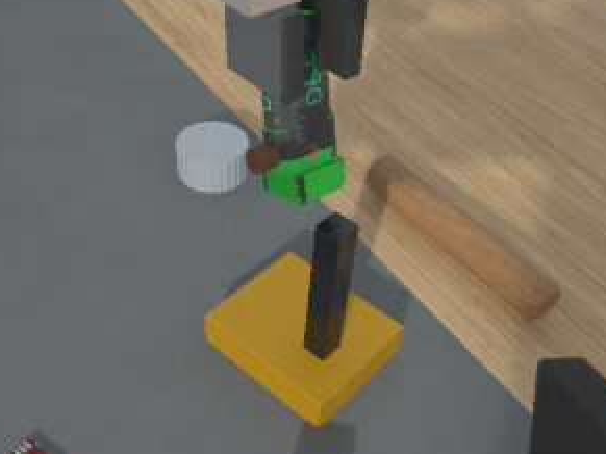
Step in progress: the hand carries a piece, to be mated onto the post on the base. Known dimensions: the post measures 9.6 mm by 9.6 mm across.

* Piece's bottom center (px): (304, 188)
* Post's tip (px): (337, 225)
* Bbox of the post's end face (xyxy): [315, 210, 359, 240]
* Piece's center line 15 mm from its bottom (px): (300, 141)
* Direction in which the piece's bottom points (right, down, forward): [0.11, 0.87, 0.48]
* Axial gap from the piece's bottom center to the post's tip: 6.7 mm
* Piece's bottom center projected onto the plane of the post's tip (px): (303, 204)
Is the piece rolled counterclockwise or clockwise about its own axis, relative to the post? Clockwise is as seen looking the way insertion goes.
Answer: Clockwise
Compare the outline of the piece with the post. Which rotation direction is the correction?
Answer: Counterclockwise
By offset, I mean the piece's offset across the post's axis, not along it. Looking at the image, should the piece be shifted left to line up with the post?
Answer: No
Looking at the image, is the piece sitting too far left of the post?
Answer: Yes
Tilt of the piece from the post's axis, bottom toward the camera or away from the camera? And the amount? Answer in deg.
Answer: 15° toward
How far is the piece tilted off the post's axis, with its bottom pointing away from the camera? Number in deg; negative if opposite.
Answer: -15
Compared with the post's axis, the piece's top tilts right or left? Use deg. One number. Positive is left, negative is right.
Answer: 10
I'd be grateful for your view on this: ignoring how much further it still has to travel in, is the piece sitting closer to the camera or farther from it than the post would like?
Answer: farther
